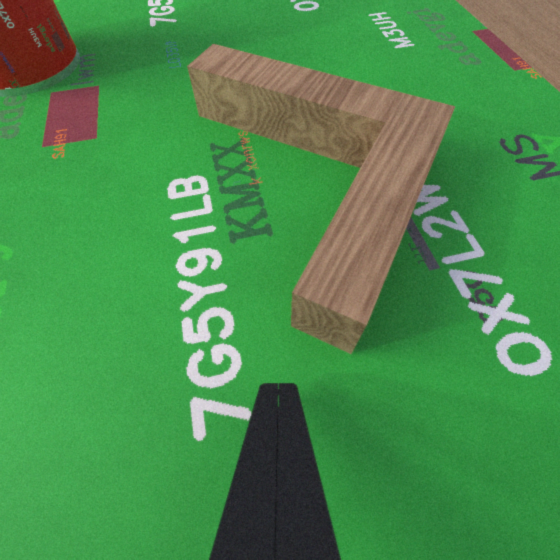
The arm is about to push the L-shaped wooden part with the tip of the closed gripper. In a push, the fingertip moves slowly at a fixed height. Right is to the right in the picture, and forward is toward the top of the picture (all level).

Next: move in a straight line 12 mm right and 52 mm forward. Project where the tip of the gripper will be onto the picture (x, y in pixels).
(306, 262)

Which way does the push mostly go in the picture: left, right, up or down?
up

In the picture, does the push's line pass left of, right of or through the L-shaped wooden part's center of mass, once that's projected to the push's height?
Through it

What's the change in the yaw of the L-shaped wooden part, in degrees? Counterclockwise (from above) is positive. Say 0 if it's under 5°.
0

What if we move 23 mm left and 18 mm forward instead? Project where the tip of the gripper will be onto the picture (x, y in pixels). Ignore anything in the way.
(217, 339)

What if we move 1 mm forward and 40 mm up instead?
(275, 344)

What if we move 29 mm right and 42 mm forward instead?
(348, 281)

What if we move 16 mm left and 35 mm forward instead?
(237, 298)
